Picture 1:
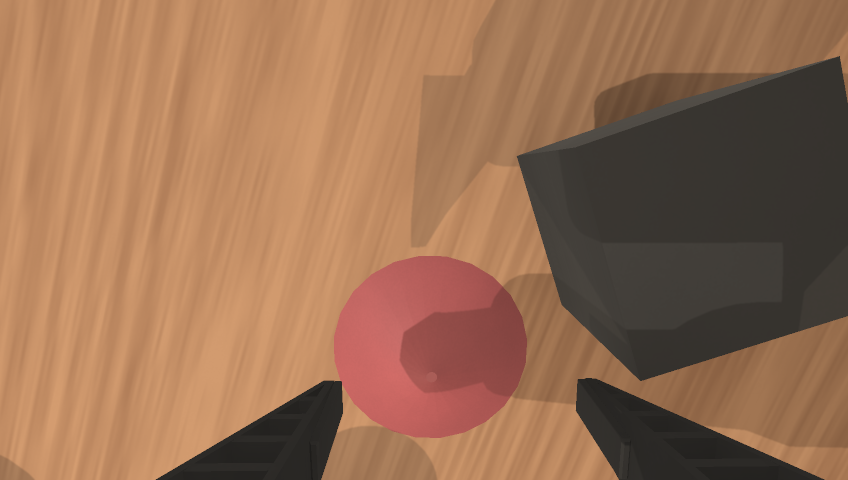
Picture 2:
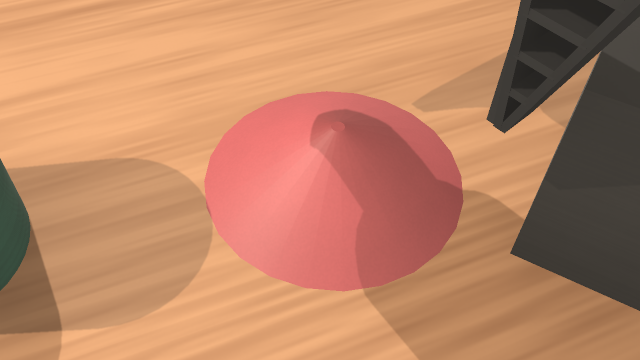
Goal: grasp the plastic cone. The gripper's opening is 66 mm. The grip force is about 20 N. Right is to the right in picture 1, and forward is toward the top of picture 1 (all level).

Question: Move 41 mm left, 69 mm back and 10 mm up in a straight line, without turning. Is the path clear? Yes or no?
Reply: Yes
